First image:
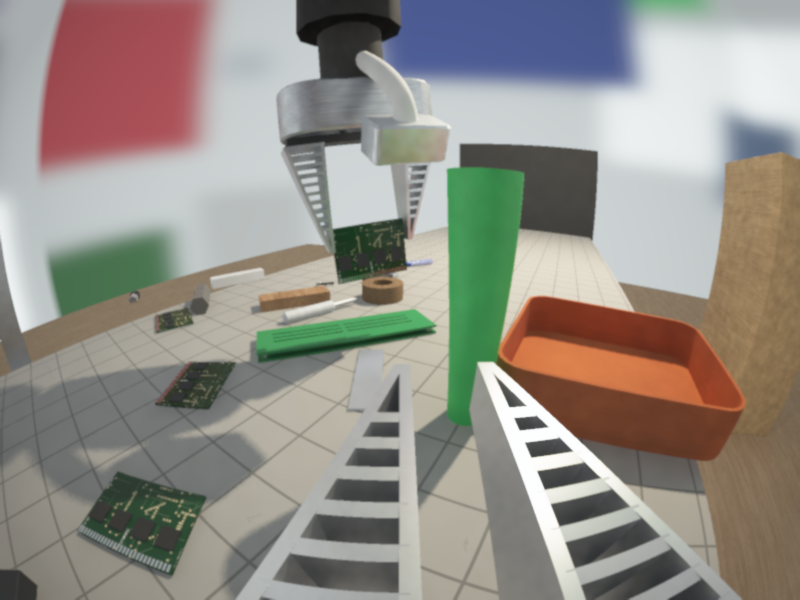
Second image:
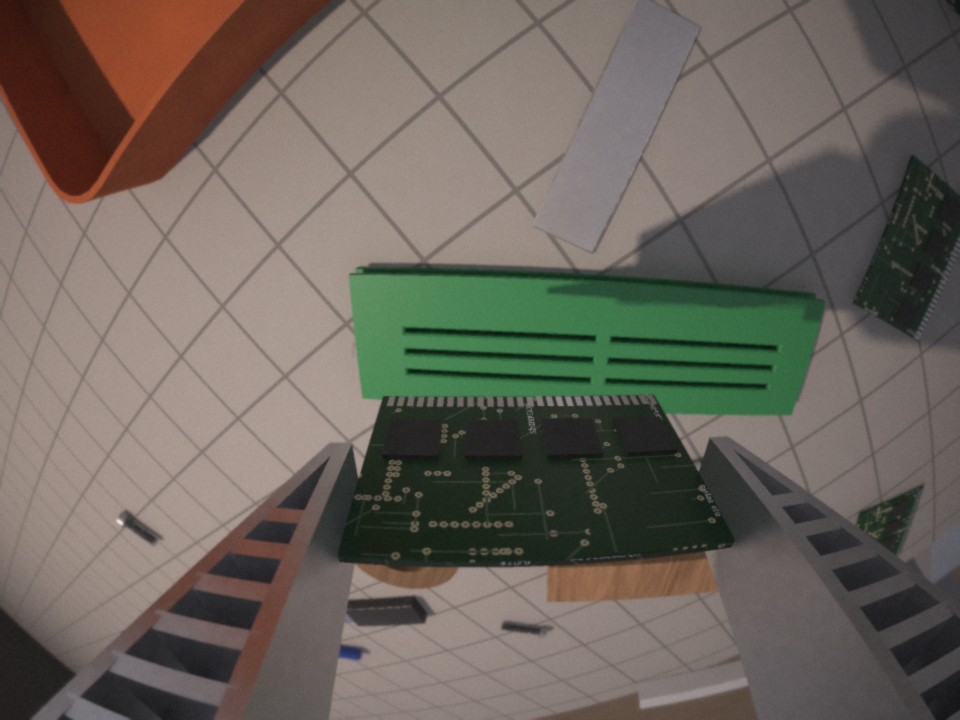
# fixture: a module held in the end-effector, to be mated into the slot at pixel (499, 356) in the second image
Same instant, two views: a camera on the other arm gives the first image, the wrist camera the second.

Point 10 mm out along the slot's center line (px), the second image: (497, 372)

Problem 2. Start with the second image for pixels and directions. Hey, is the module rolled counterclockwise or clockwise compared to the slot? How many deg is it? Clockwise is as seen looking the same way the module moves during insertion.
0 deg
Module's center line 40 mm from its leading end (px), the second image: (545, 549)
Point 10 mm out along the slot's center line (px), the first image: (377, 311)

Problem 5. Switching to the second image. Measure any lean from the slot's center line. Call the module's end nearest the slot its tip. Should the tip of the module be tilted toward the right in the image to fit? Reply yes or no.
yes

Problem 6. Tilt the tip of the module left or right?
Right
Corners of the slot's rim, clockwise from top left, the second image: (407, 349), (592, 357), (591, 363), (407, 354)
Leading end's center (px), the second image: (521, 399)
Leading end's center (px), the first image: (373, 276)
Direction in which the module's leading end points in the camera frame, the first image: [0.09, 0.93, 0.36]

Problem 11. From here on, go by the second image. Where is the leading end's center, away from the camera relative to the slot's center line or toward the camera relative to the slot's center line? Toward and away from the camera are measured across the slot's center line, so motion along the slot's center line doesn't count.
Toward

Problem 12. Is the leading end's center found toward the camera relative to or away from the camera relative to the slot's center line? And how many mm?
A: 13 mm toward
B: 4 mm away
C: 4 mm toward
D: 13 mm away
A
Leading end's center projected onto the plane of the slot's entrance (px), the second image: (524, 317)
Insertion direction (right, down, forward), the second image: [0.10, -0.44, 0.89]
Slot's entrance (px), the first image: (377, 322)
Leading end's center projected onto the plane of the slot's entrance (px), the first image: (374, 329)
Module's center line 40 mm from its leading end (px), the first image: (367, 226)
